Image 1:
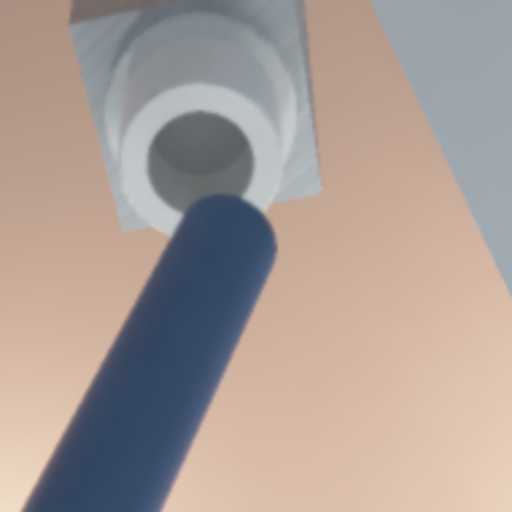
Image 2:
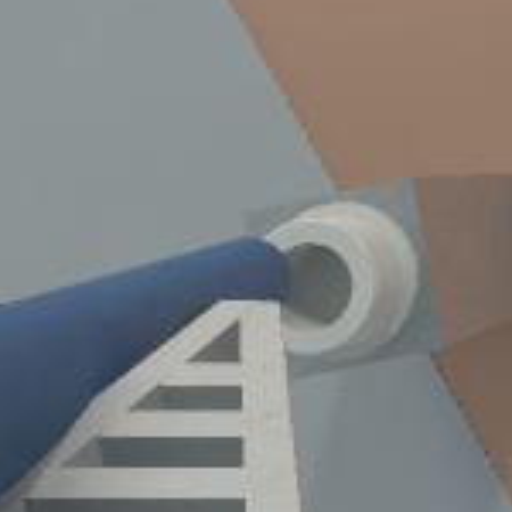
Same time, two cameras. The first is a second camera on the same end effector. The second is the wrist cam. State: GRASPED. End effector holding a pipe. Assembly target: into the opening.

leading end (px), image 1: (227, 243)
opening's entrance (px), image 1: (200, 165)
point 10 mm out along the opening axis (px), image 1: (199, 207)
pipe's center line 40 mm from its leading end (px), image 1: (123, 450)
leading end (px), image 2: (246, 280)
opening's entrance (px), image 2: (308, 287)
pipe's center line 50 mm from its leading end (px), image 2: (170, 315)
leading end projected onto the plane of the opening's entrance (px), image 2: (287, 272)
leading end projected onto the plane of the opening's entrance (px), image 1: (226, 182)
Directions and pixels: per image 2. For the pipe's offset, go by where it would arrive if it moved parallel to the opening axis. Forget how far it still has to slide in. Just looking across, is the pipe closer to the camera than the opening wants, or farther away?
farther away
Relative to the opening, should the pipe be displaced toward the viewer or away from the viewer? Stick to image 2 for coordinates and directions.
Toward the viewer
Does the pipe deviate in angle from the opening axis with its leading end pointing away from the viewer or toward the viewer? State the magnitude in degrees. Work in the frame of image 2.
away, 15.0°
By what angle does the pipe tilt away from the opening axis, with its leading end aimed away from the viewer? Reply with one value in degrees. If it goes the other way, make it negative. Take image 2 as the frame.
15.0
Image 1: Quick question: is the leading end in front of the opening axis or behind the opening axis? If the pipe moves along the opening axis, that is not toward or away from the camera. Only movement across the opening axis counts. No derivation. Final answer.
behind
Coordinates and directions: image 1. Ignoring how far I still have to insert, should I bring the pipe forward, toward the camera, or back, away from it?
I should bring it forward.
